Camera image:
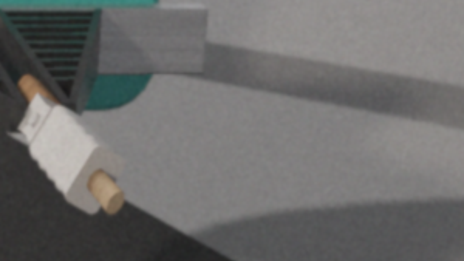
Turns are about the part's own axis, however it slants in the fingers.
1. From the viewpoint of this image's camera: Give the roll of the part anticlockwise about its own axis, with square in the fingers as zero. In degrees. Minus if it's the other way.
-30

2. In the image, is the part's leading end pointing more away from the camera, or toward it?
toward
